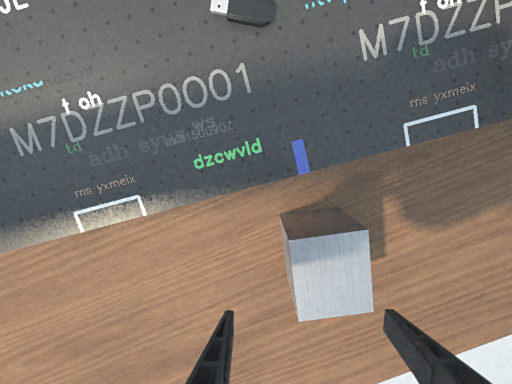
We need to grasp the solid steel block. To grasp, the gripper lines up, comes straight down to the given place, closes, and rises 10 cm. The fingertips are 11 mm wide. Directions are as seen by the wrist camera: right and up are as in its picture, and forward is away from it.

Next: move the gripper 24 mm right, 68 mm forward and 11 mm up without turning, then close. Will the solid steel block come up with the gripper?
Yes.
